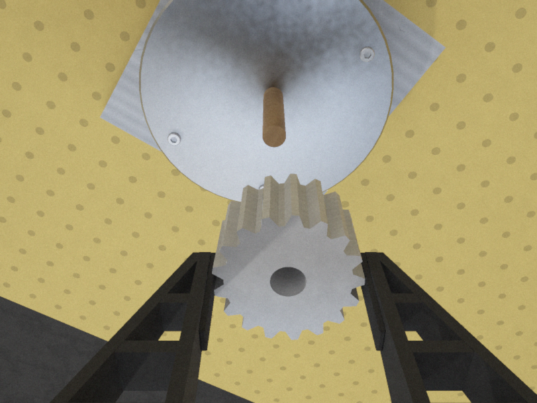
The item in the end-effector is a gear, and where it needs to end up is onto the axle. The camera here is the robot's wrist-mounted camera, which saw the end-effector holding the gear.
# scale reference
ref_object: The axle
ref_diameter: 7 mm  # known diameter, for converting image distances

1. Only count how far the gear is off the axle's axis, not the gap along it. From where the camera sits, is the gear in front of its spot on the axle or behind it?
behind
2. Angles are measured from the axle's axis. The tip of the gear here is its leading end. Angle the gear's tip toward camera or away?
toward
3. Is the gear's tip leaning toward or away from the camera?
It's leaning away from the camera.
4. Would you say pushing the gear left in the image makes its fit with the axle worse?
No
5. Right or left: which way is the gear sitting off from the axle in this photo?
right
